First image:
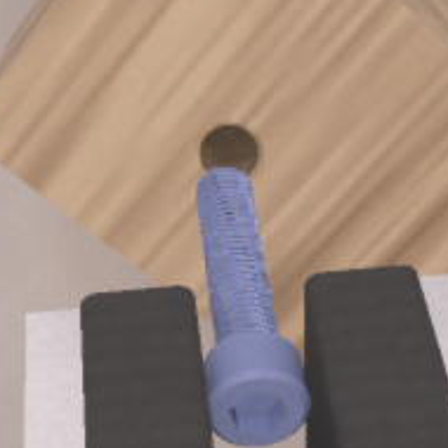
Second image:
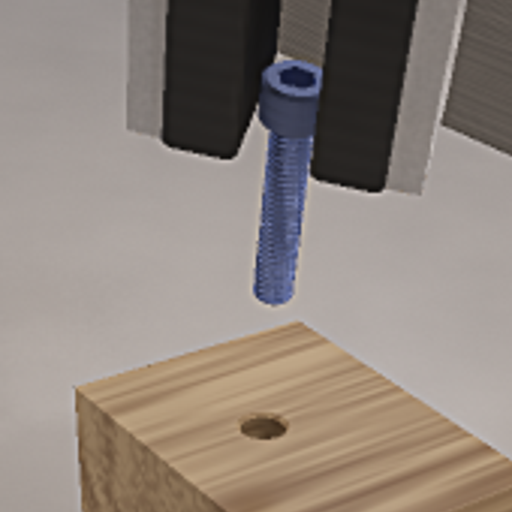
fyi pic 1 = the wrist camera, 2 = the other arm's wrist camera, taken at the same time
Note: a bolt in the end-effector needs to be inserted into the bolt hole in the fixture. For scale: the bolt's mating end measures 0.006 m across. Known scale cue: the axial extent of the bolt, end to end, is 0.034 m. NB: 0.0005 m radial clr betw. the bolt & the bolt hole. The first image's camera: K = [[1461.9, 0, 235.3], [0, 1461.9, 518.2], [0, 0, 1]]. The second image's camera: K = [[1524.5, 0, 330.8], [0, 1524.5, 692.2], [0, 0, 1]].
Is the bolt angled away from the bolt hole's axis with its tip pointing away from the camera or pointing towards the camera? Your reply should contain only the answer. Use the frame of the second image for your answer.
away
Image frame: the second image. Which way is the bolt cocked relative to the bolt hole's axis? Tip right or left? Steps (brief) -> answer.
Tip at (272, 293)
30 mm back along its center line: (294, 108)
If it were straight, that would be at (279, 83)
The difference has a component of 15.4 px right
At about 7.58 px/mm, that's 15.4 / 7.58 = 2.0 mm
Its rear end leans asin(2.0 / 30) = 4° that way, so its tip points left
=> left
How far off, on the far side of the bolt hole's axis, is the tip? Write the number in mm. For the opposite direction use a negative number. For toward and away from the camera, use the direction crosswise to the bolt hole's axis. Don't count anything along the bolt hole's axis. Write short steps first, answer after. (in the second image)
The second image: tip at (272, 293), bolt hole at (263, 425)
The first image: tip at (223, 190), bolt hole at (229, 155)
Let g be the gap along the axis, d the offset away from the second image's camera, and s the offset to the right in the second image
s ≈ 0.9 mm
In the second image it looks 19.1 mm out along the axis: 0.86 g + 0.5 d = 19.1
In the first image it looks 3.5 mm out along the axis: 0.35 g - 0.89 d - 0.29 s = 3.5
Solving: g = 20.1 mm, d = 3.7 mm
=> 3.7
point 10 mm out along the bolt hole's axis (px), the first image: (226, 188)
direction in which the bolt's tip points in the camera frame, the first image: [-0.10, -0.72, 0.68]
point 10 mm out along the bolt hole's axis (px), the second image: (264, 366)
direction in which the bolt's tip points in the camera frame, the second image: [-0.12, 0.59, 0.80]
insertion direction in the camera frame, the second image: [-0.05, 0.76, 0.64]
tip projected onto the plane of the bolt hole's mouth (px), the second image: (269, 413)
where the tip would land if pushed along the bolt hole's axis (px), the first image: (228, 123)
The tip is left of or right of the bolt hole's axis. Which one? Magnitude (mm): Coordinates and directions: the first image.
left, 0.3 mm
